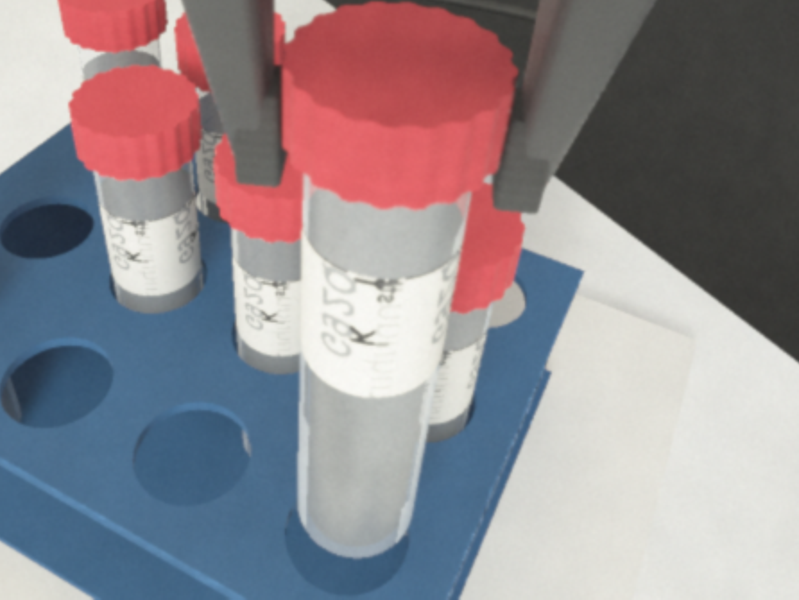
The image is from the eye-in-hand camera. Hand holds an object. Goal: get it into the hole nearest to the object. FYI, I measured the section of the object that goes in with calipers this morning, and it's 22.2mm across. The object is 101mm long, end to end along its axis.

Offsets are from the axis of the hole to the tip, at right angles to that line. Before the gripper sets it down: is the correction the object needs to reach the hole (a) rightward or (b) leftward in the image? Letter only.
b
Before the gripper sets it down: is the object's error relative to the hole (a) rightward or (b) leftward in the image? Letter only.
a
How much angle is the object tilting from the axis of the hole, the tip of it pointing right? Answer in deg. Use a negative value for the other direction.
0
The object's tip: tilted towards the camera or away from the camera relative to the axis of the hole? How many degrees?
0 deg
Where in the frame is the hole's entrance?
[347, 532]
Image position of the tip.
[355, 503]
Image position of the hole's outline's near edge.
[340, 595]
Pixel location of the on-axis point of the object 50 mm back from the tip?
[371, 337]
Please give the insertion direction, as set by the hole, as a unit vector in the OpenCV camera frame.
[-0.06, 0.77, 0.64]
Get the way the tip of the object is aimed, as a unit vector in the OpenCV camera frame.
[-0.06, 0.77, 0.64]
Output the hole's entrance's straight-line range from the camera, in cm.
18.6 cm
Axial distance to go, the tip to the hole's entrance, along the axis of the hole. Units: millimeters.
10.4 mm
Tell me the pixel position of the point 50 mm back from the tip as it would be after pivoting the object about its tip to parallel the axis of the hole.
[372, 337]
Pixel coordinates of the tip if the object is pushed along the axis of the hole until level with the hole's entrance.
[352, 530]
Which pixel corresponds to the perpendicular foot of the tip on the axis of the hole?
[349, 505]
